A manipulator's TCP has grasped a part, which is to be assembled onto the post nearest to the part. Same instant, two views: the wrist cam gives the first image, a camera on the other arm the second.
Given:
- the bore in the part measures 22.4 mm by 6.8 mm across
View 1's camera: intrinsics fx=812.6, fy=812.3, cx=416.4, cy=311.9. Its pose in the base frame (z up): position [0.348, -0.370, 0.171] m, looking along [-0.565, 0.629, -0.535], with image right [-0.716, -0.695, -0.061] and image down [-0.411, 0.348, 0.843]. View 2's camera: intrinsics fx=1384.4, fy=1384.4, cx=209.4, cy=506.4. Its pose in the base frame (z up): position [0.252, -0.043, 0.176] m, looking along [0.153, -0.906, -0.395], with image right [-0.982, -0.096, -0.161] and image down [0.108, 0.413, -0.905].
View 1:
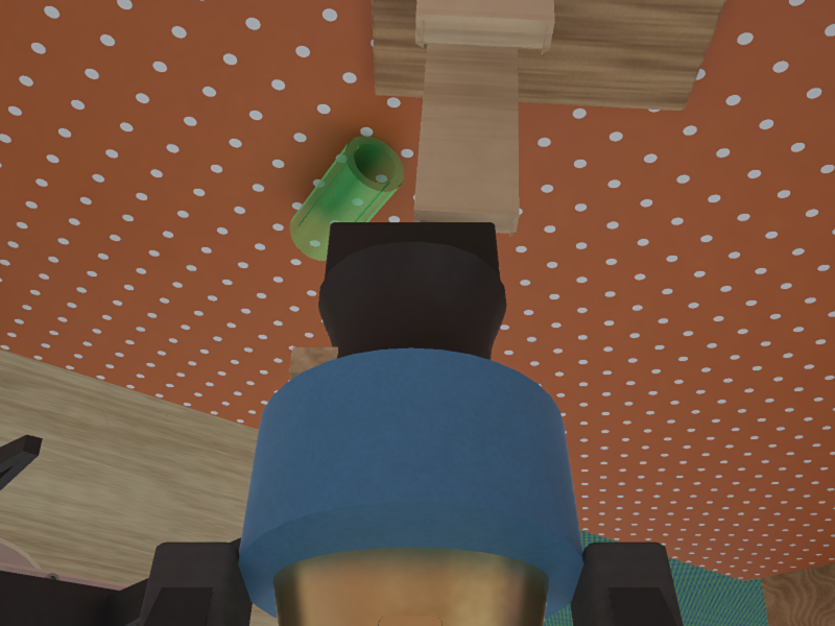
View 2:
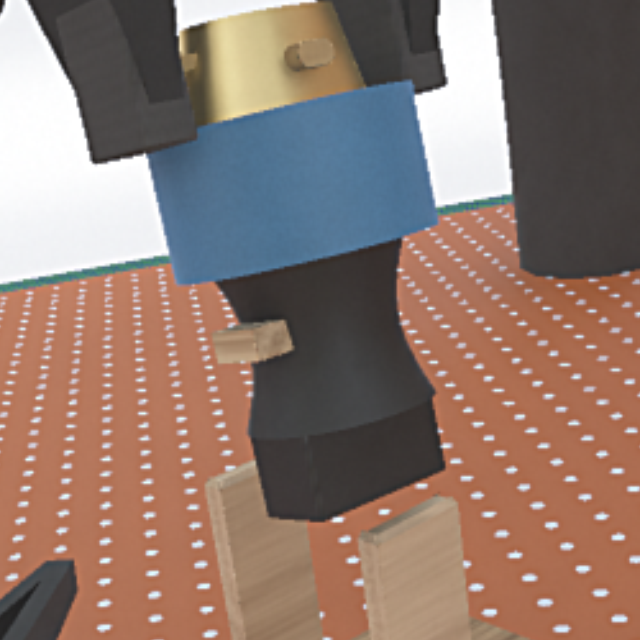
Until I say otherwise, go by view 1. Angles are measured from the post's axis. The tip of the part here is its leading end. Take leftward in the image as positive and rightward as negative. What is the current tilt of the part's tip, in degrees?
3°
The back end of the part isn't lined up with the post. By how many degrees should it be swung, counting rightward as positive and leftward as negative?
-3°
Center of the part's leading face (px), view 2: (358, 493)
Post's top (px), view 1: (465, 226)
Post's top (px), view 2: (407, 514)
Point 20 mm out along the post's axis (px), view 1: (462, 310)
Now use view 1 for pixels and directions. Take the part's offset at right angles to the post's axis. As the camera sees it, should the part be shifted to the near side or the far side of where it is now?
the far side
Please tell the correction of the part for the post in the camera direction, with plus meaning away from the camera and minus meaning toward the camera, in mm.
+1 mm
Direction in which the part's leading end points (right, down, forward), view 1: [0.00, -0.73, 0.68]
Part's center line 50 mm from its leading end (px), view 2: (299, 218)
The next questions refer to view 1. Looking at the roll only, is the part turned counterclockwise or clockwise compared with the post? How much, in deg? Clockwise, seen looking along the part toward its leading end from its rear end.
Counterclockwise, 1°
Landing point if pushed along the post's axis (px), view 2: (363, 533)
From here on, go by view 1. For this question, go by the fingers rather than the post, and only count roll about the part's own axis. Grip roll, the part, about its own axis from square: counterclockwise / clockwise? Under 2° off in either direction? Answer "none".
none
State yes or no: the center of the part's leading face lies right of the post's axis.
No
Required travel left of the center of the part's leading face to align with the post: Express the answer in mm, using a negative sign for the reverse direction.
-10
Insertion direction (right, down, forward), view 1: [0.06, -0.84, 0.54]
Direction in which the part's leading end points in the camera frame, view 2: [0.23, 0.95, 0.21]
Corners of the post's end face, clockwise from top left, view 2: (357, 532), (436, 491), (456, 497), (377, 538)
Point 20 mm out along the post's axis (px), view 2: (396, 414)
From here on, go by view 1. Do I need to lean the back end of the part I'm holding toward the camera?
No.
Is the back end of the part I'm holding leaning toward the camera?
Yes.
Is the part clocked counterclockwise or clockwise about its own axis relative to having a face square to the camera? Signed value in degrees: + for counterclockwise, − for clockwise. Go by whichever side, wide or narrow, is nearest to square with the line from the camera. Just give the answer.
0
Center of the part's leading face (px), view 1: (412, 251)
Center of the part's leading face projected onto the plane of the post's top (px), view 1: (415, 220)
